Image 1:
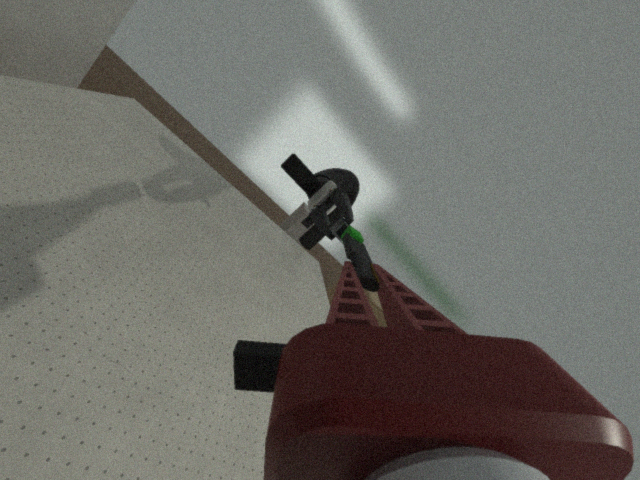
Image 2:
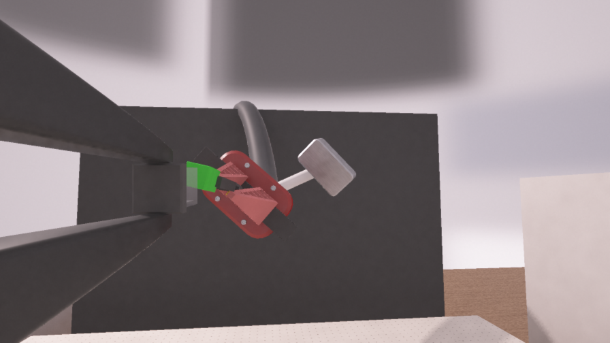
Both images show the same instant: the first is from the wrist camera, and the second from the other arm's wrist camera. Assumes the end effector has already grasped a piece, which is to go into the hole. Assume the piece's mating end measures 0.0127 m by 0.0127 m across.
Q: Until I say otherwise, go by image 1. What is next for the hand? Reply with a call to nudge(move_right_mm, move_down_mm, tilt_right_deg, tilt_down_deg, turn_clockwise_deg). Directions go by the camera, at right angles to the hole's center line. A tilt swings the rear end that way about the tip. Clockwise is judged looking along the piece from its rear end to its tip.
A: nudge(-2.1, 4.5, 7, -4, 13)
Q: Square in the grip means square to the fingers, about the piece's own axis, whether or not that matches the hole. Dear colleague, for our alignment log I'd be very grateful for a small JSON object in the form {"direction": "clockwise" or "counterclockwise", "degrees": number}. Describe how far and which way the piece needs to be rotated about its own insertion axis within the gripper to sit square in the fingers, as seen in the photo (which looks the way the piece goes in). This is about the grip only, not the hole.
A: {"direction": "counterclockwise", "degrees": 27.9}
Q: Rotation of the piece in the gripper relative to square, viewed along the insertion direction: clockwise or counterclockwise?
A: Clockwise
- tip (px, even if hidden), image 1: [350, 234]
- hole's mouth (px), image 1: [344, 233]
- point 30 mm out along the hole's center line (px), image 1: [351, 243]
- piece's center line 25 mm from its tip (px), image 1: [354, 244]
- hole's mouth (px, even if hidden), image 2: [179, 185]
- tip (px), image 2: [195, 175]
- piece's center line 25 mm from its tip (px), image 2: [209, 180]
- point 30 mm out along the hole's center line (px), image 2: [199, 183]
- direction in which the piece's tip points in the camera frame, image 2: [-0.03, -0.13, -0.99]
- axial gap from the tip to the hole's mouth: 0.0175 m
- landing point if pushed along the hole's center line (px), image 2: [183, 176]
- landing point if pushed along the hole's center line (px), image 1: [346, 228]
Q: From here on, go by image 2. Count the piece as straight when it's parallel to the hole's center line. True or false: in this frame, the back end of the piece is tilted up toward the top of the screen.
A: False
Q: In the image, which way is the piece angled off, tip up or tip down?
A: Tip up
